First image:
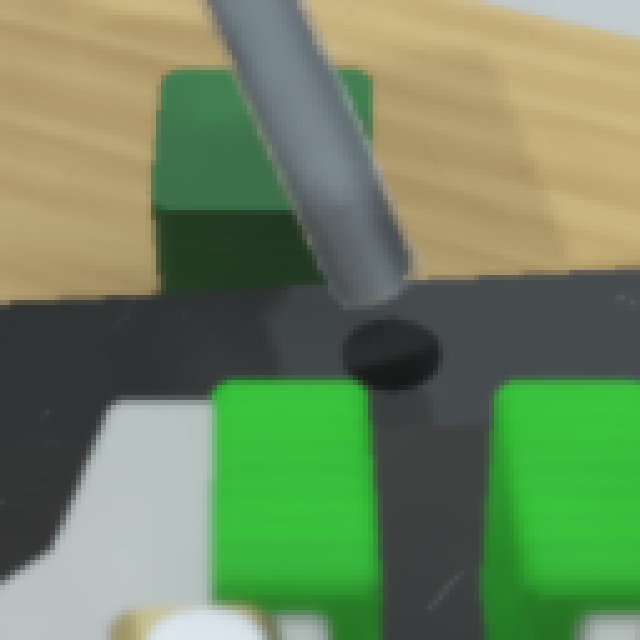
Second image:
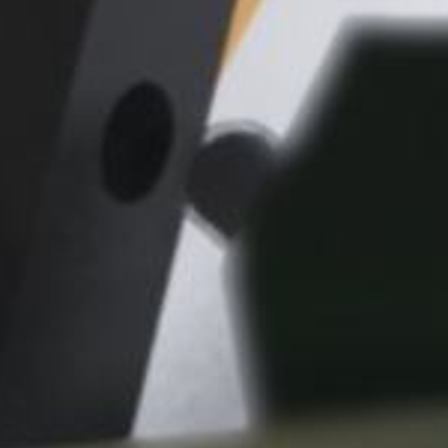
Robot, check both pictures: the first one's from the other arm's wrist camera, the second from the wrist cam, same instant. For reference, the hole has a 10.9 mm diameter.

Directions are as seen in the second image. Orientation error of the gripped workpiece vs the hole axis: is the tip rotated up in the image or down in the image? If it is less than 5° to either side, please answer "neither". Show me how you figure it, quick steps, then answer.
Tip at (222, 167)
10 mm back along its center line: (282, 218)
If it were straight, that would be at (329, 183)
The difference has a component of 41.0 px down in the image
At about 12.35 px/mm, that's 41.0 / 12.35 = 3.3 mm
Its tail end leans asin(3.3 / 10) = 19° that way, so its tip points up in the image
Final answer: up
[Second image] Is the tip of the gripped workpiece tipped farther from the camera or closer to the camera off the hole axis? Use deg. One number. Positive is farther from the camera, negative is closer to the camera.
26
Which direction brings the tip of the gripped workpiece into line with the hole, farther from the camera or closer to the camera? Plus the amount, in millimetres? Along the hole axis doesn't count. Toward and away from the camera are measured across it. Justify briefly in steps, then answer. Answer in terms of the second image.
The second image: tip at (222, 167), hole at (138, 142)
The first image: tip at (381, 286), hole at (391, 354)
Let g be the gap along the axis, d the offset away from the second image's camera, and s the offset downward in the second image
s ≈ 1.0 mm
In the second image it looks 7.0 mm out along the axis: 0.84 g + 0.54 d = 7.0
In the first image it looks 7.1 mm out along the axis: 0.69 g - 0.72 d - 0.11 s = 7.1
Solving: g = 9.1 mm, d = -1.3 mm
Final answer: 1.3 mm farther
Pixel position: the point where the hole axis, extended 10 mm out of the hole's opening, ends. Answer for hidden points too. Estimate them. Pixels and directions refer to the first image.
(392, 288)
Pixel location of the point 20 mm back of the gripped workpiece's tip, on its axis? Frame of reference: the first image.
(305, 118)
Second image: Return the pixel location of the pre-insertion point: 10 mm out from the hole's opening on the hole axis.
(240, 158)
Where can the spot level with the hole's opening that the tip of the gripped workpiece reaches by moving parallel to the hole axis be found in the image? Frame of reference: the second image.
(127, 152)
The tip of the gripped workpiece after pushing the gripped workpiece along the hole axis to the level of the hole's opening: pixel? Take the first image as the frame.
(380, 347)
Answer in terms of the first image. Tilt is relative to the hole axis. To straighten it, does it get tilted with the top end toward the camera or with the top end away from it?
Top toward
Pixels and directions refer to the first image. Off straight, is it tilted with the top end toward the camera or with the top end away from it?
Top away
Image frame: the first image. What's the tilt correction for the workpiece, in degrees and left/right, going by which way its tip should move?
23° left
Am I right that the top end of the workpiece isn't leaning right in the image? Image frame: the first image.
Yes
